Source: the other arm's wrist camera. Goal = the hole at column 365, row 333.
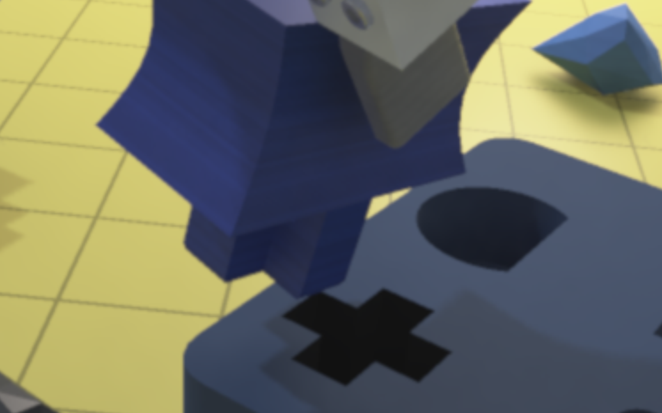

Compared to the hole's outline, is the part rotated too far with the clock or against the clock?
with

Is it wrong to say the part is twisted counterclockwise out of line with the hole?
Yes

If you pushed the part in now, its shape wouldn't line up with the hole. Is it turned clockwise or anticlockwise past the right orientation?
It's turned clockwise past it.

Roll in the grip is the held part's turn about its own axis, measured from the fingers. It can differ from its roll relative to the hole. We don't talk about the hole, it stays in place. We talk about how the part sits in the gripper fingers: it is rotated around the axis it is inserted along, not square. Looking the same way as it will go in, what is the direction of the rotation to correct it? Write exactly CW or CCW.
CW

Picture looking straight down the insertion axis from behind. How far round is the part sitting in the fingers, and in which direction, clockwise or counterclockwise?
5° counterclockwise

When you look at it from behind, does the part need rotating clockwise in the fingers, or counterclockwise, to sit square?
clockwise

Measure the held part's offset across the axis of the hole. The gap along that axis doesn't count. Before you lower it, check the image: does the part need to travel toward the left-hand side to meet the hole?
No

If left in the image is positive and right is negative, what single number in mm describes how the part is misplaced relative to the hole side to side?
+20.0 mm

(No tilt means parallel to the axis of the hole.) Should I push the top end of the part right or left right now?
Left

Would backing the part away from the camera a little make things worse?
Yes

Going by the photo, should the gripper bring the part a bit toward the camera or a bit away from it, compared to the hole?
A bit toward the camera, 3.9 mm.
